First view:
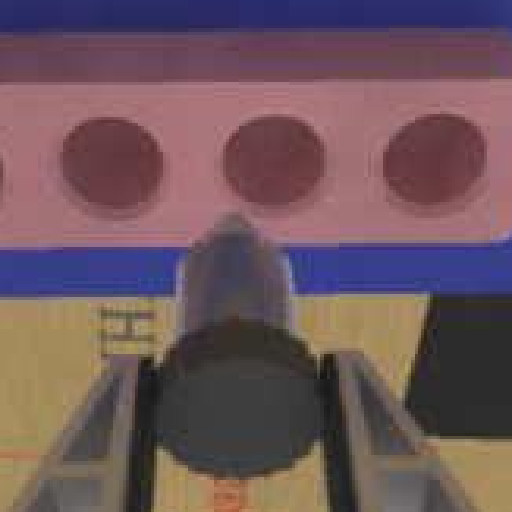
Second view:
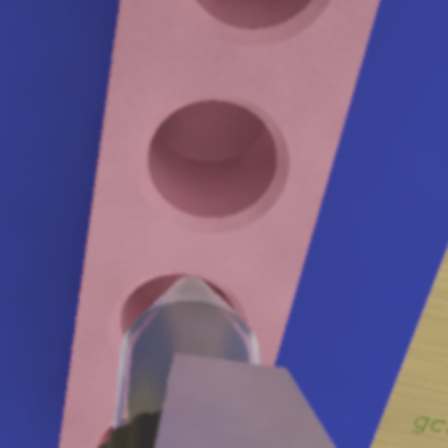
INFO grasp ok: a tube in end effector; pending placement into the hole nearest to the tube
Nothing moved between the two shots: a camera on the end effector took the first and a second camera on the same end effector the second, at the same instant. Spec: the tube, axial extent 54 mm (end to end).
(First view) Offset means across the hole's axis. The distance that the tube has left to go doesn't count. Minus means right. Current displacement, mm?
9.2 mm
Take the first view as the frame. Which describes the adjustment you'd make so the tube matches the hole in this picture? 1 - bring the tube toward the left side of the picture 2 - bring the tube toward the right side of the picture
2
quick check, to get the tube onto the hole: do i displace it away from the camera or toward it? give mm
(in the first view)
away from the camera, 2.7 mm
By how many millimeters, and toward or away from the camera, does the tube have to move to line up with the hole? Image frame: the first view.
2.7 mm away from the camera.
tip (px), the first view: (232, 222)
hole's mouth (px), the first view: (274, 167)
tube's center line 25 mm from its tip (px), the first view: (235, 302)
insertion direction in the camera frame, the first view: [-0.01, -0.64, 0.76]
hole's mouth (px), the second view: (212, 166)
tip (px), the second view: (190, 289)
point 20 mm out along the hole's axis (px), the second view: (214, 226)
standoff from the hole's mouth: 24.9 mm
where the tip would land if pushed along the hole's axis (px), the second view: (190, 211)
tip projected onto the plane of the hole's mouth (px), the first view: (231, 158)
